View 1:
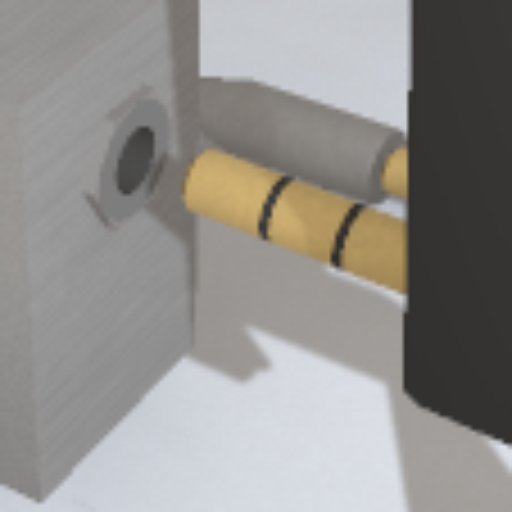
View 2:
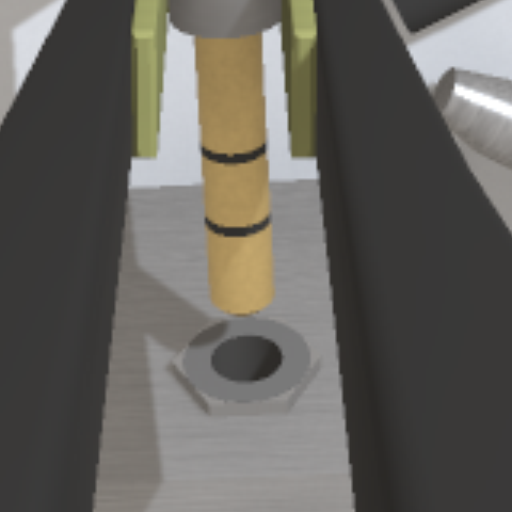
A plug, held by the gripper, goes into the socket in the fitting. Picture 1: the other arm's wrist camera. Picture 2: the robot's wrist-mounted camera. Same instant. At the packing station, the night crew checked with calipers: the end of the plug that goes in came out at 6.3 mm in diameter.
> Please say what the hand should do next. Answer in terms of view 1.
It's lined up and straight, so slide it straight in.
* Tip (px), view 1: [193, 176]
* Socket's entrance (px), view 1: [135, 160]
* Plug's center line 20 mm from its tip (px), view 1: [382, 249]
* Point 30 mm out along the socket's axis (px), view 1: [418, 258]
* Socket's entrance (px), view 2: [246, 358]
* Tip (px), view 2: [242, 302]
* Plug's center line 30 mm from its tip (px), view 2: [226, 14]
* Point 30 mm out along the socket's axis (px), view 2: [230, 82]
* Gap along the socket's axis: 6.6 mm
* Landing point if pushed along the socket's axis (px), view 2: [245, 361]
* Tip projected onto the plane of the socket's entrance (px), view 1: [136, 156]
